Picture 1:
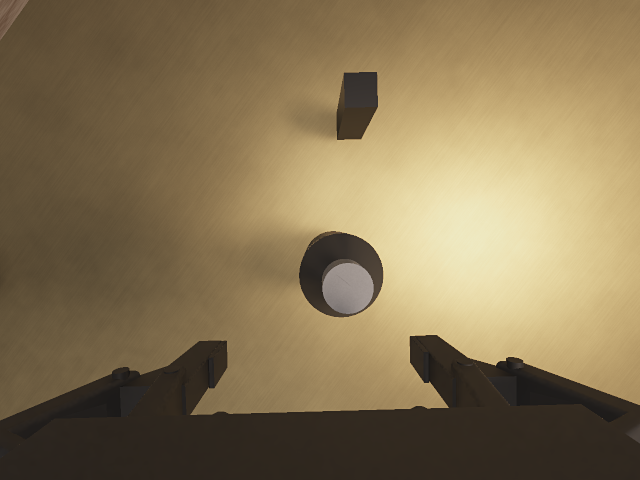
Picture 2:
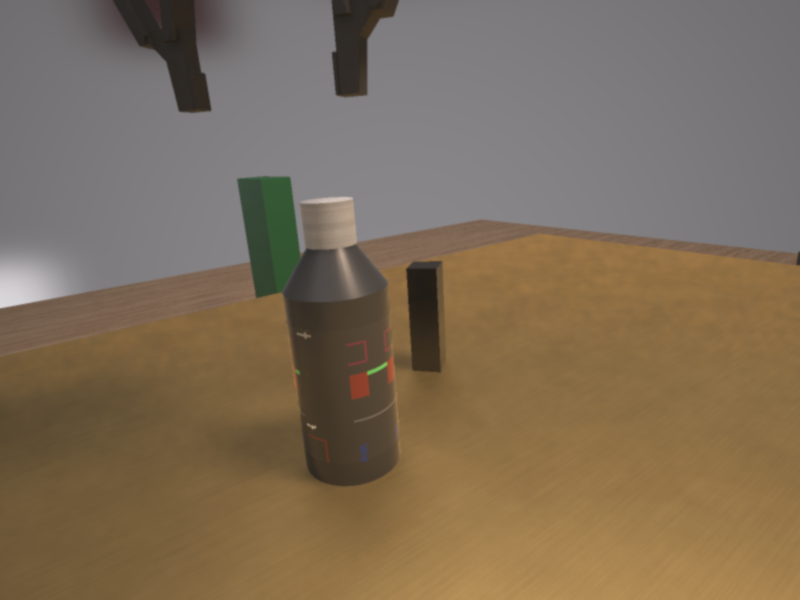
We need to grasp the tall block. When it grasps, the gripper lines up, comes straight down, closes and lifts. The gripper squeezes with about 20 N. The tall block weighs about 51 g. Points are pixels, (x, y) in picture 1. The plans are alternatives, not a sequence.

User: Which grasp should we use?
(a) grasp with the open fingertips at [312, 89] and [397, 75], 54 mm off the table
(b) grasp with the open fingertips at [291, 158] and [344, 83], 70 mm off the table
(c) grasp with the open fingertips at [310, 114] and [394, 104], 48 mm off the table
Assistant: (c)
